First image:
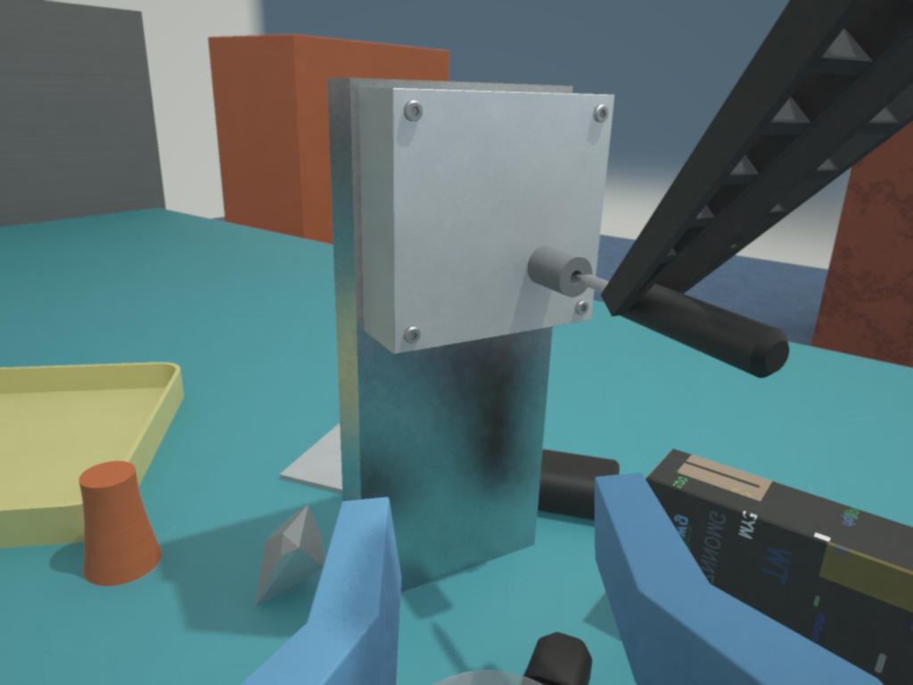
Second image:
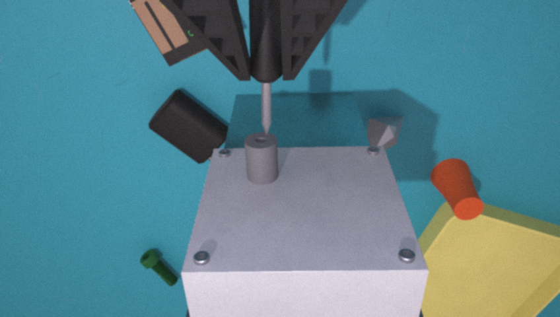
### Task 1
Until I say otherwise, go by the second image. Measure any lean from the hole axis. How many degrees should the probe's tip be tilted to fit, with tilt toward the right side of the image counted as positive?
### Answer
2°
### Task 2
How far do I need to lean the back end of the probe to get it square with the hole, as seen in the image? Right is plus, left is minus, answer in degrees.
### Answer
-2°
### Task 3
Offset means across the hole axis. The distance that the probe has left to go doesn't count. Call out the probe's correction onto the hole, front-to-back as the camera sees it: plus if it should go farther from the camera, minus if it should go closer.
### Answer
+2 mm
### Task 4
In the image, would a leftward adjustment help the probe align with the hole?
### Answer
Yes
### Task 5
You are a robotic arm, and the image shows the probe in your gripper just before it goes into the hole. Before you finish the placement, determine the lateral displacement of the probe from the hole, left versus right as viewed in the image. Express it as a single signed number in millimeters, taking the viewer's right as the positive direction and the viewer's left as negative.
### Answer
+2 mm
